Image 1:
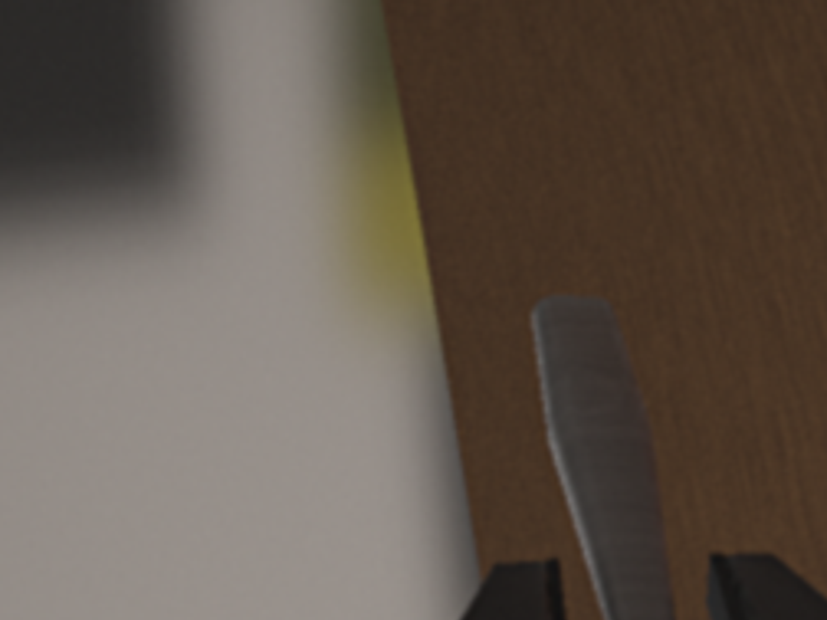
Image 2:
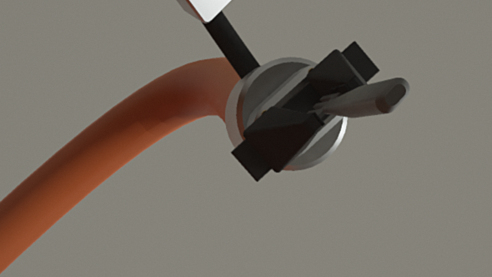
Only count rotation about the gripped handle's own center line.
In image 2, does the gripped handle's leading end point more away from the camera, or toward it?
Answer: Toward
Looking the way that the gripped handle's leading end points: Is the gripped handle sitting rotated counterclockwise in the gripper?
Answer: No
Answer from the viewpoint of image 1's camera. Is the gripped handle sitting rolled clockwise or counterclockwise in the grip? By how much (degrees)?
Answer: Clockwise, 4 degrees
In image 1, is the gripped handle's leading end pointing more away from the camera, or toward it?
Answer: Away
